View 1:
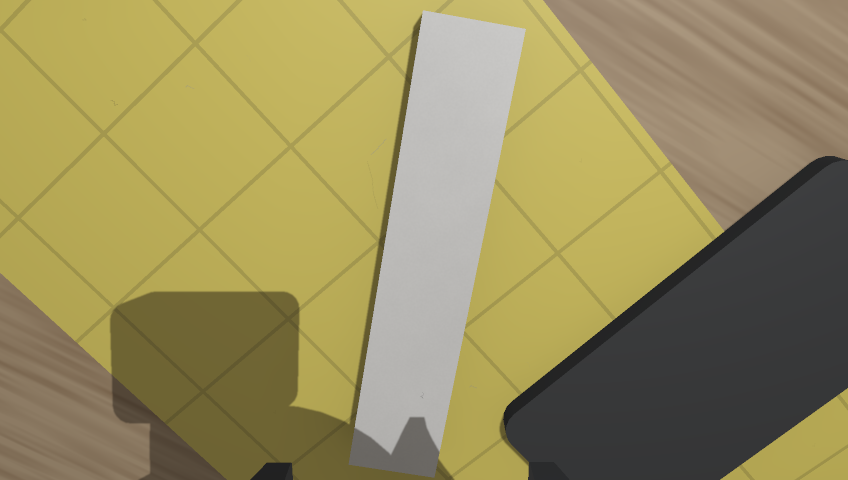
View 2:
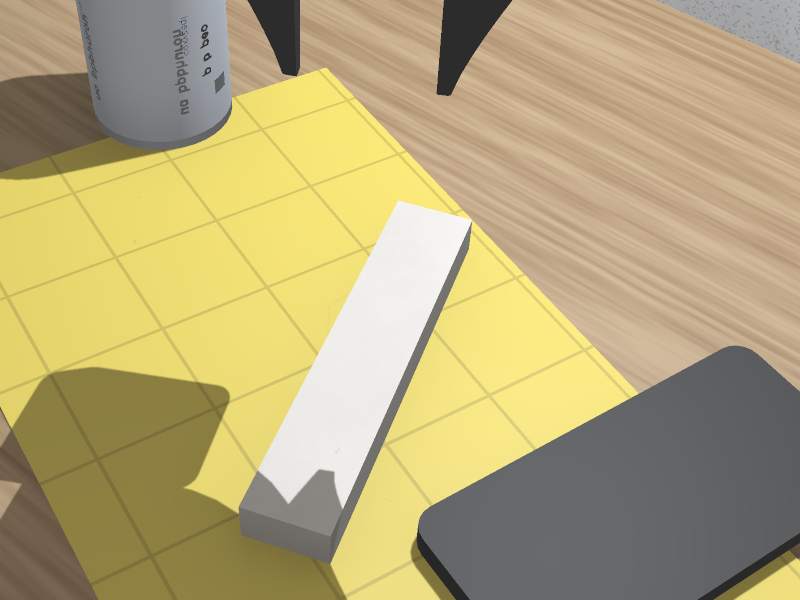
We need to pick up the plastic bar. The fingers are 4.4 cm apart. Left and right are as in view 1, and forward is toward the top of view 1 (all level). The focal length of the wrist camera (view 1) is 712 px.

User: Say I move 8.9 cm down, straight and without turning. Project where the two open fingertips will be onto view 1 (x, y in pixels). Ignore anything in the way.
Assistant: (345, 300) and (488, 300)

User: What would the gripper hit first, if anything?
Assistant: Nothing
